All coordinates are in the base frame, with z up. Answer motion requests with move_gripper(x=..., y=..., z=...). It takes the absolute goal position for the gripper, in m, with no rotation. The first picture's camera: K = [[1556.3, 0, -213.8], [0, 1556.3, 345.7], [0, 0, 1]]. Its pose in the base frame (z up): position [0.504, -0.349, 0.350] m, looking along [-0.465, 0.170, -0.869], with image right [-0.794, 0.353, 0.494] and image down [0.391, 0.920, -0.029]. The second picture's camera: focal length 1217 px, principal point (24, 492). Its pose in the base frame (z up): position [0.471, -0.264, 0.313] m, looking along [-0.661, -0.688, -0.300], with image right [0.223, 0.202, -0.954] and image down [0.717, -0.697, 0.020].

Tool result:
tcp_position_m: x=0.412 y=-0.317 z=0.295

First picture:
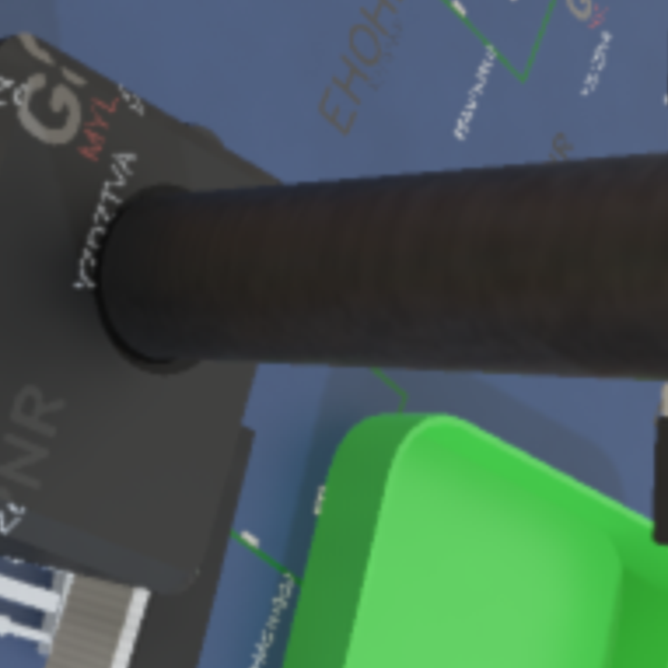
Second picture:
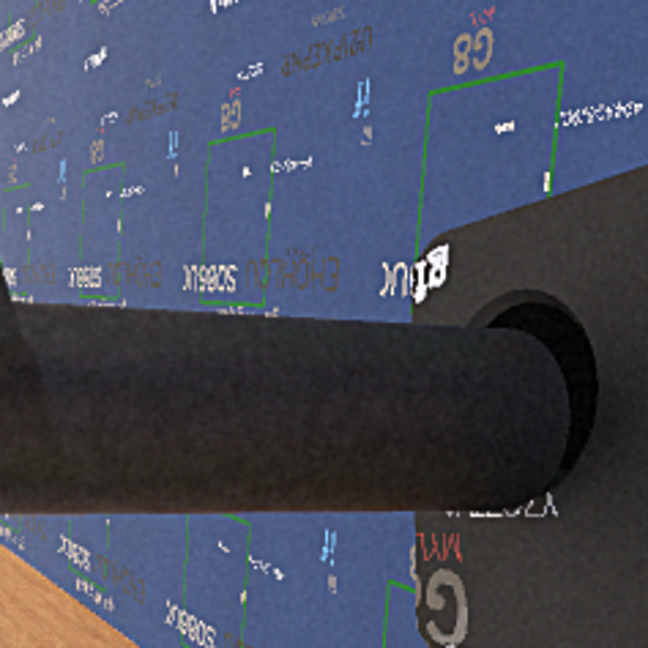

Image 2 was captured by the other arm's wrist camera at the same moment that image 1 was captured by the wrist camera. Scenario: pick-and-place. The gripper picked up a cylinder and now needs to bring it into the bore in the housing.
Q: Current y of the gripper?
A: -0.317 m

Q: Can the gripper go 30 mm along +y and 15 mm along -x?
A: move_gripper(x=0.397, y=-0.287, z=0.295)
